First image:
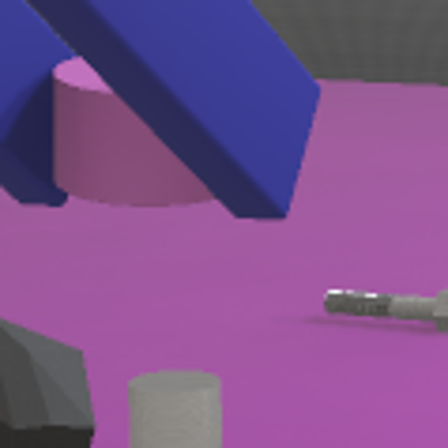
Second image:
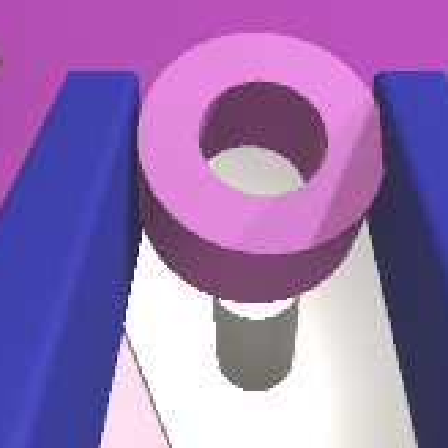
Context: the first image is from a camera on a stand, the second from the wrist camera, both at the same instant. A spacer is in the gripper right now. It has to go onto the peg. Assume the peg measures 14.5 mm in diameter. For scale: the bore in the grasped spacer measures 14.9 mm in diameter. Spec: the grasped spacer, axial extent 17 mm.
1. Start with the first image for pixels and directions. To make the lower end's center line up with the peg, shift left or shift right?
right
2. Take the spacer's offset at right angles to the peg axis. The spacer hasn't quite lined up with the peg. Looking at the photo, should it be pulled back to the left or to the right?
It should be pulled back to the right.
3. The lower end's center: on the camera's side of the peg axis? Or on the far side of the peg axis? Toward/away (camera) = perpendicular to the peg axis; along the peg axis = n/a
camera's side
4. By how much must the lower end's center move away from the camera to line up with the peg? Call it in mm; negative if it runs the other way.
+3
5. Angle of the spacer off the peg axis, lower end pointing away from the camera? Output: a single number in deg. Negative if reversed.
+6
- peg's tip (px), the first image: (174, 381)
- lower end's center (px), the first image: (149, 180)
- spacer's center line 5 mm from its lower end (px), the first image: (149, 148)
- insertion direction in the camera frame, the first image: [0.05, 0.95, 0.31]
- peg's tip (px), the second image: (256, 274)
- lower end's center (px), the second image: (250, 197)
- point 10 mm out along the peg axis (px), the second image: (256, 246)
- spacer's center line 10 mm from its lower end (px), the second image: (257, 162)
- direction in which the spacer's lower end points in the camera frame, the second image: [-0.08, 0.50, 0.86]
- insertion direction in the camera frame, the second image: [0.01, 0.55, 0.83]
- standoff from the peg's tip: 32 mm
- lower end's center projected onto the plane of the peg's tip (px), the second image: (250, 296)
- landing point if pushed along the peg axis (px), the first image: (157, 386)
